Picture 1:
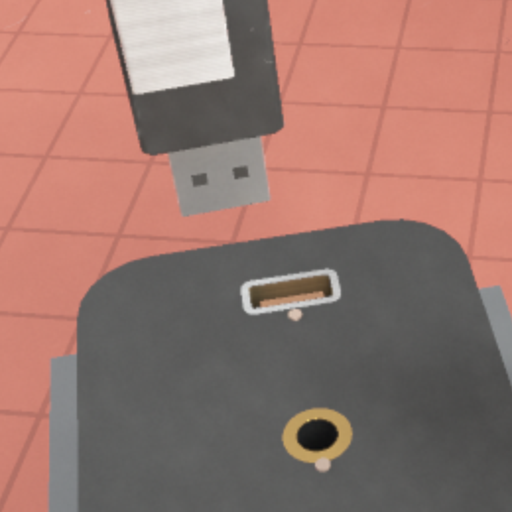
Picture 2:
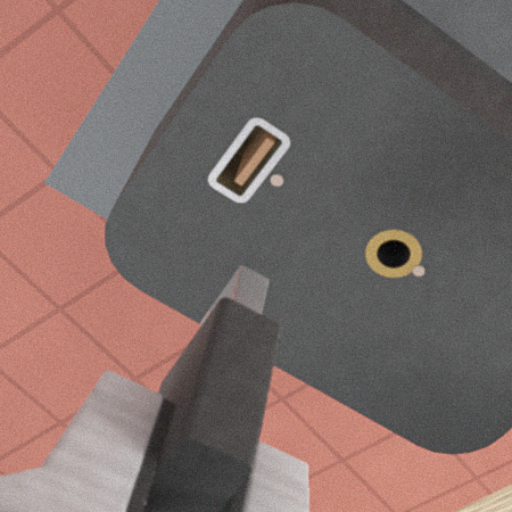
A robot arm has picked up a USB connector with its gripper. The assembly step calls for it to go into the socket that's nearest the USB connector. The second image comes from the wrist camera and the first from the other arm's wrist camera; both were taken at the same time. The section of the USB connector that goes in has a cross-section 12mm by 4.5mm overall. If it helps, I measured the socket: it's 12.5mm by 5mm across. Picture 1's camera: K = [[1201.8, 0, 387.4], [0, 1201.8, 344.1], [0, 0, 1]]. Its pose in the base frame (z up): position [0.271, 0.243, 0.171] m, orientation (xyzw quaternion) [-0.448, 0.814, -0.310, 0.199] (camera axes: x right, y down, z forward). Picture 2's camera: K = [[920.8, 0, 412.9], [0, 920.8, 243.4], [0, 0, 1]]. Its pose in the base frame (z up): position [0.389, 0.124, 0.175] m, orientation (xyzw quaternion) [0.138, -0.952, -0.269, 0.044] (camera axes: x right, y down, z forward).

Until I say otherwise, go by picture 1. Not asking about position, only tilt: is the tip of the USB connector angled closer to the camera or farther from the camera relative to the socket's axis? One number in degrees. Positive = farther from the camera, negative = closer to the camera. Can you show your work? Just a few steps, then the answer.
Tip at (224, 199)
10 mm back along its center line: (212, 138)
If it were straight, that would be at (212, 138)
The difference has a component of 0.0 px farther from the camera
At about 4.75 px/mm, that's 0.0 / 4.75 = 0.0 mm
Its rear end leans asin(0.0 / 10) = 0° that way
Answer: 0

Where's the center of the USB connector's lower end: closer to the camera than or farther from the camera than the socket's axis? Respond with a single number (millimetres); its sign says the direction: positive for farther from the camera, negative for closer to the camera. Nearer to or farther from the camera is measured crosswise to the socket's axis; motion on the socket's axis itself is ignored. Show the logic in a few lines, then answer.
Picture 1: tip at (224, 199), socket at (290, 291)
Picture 2: tip at (234, 300), socket at (248, 161)
Let g be the gap along the axis, d the offset away from picture 1's camera, and s the offset to the right in picture 1
s ≈ -7.1 mm
In picture 1 it looks 13.3 mm out along the axis: 0.72 g + 0.69 d + 0.02 s = 13.3
In picture 2 it looks 4.0 mm across the axis (right is positive): -0.96 d + 0.29 s = 4.0
Solving: g = 24.7 mm, d = -6.3 mm
Answer: -6.3

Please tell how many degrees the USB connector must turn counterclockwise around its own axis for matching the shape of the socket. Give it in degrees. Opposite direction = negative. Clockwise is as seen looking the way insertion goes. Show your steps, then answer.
Across its tip, its midline runs from (179, 208) to (268, 191)
Matched to the socket, that would run from (179, 206) to (269, 192)
So it's rolled about 3° counterclockwise
Answer: -3
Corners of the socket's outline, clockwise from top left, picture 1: (248, 286), (329, 273), (334, 296), (251, 309)
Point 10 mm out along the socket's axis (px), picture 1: (283, 242)
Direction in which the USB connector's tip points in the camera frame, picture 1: [0.05, 0.68, 0.73]
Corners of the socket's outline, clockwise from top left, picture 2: (256, 123), (284, 141), (241, 197), (214, 180)
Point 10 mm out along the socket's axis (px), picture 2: (239, 191)
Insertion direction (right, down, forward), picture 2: [-0.01, -0.52, 0.85]
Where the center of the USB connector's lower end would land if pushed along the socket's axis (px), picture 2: (258, 213)
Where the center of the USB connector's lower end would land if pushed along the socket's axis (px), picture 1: (248, 328)

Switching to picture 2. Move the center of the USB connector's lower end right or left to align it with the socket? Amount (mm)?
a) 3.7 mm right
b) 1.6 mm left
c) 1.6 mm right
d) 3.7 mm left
d
